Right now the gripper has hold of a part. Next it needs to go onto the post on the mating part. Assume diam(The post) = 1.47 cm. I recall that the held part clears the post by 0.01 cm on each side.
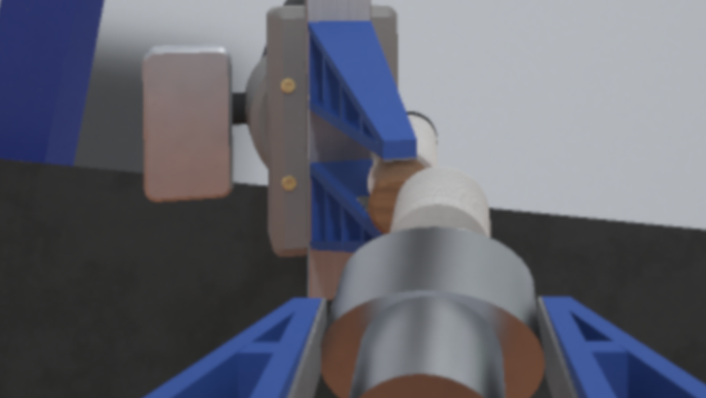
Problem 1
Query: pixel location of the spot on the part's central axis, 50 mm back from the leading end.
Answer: (430, 361)
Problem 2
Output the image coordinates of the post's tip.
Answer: (400, 208)
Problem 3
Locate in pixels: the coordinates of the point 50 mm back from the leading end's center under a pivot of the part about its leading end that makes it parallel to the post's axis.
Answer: (447, 303)
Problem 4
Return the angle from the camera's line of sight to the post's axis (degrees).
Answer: 15°
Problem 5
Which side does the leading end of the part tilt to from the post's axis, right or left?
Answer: right
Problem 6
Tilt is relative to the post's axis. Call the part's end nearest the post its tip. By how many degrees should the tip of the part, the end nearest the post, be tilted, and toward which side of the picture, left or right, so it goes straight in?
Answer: 3° to the left
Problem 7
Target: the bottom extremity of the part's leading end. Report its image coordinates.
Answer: (442, 252)
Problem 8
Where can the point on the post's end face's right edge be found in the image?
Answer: (427, 208)
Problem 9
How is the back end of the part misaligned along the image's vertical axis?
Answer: Tilted down
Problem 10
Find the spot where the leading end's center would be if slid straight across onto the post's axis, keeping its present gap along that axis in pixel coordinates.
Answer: (397, 230)
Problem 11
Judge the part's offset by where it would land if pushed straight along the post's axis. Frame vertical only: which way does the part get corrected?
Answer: Toward the bottom
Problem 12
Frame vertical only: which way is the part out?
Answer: Toward the top
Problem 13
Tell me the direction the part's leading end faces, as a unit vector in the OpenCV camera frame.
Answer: [0.06, -0.20, 0.98]
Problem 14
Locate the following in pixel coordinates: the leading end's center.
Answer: (442, 209)
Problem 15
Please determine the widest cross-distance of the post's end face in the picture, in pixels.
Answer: 54 px
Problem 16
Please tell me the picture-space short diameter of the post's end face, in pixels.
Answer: 53 px
